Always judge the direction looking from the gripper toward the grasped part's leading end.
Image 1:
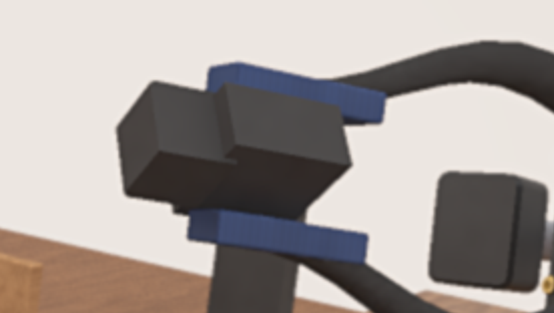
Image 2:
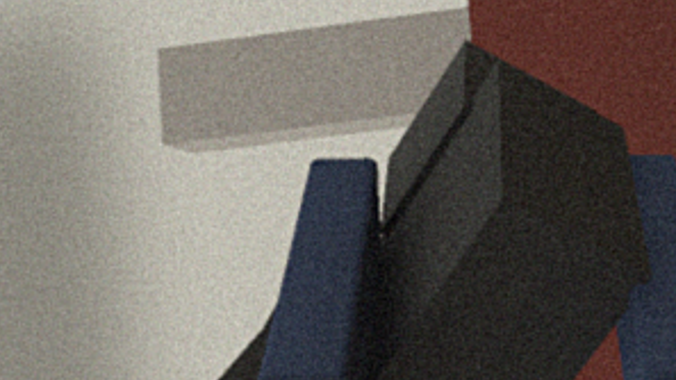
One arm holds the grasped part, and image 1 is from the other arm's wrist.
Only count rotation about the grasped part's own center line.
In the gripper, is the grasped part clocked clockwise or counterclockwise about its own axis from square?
clockwise
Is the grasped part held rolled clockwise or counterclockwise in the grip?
clockwise
